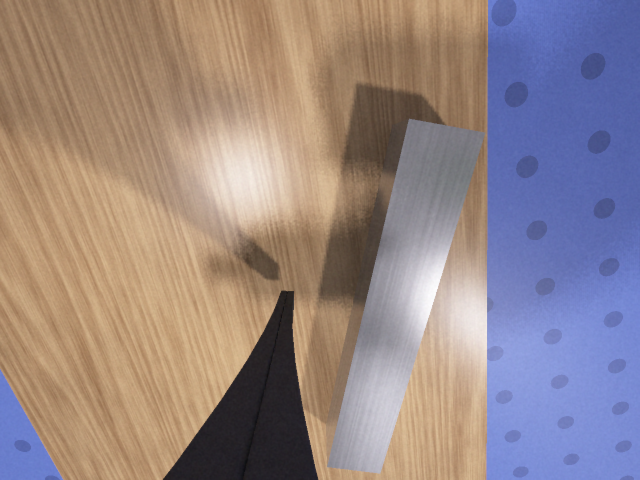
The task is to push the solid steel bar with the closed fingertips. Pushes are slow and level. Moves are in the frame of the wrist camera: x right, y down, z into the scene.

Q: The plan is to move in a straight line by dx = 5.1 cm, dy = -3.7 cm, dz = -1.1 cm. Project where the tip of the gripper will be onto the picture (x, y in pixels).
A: (441, 190)

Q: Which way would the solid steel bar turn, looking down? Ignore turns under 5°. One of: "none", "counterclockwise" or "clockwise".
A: clockwise

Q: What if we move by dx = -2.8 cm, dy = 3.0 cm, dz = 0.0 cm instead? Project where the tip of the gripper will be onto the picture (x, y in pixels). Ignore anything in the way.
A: (210, 381)
